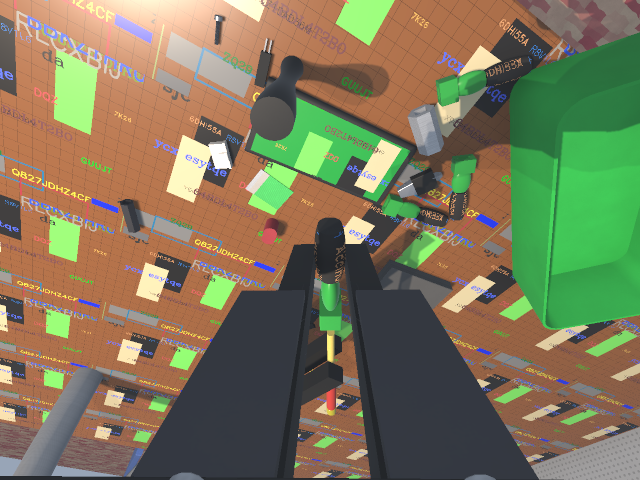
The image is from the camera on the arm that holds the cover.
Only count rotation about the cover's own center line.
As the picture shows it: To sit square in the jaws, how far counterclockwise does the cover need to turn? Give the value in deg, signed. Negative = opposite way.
0.0
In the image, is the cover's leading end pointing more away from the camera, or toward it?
Away
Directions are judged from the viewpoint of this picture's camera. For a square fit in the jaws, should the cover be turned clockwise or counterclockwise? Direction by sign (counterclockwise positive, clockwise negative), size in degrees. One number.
0.0
